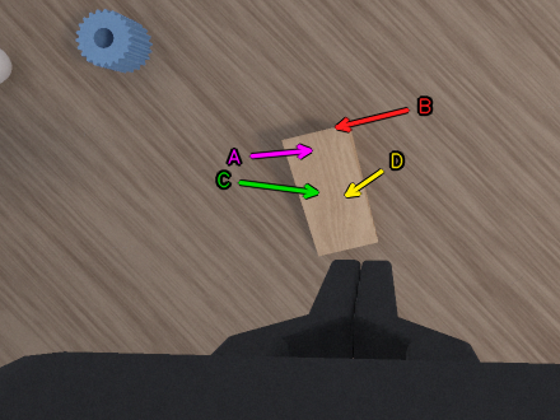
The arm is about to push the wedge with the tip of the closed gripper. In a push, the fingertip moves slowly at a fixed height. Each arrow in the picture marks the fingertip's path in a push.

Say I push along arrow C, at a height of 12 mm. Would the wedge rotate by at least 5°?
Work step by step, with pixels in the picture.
The push goes from (240, 182) to (316, 192).
In the picture, it goes mostly right.
The center of mass is at (329, 176).
The push's line passes below the center of mass.
Pushing right, below the center of mass, turns it counterclockwise.
Answer: Yes.
